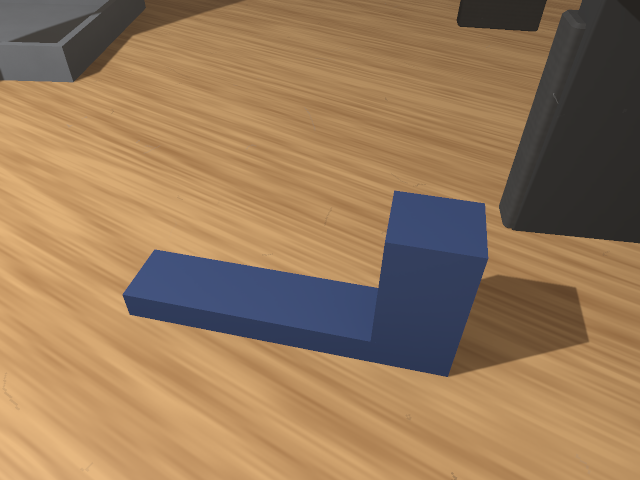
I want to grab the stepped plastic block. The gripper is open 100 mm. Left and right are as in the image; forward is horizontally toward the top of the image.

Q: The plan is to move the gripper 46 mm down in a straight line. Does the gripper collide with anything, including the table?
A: No.
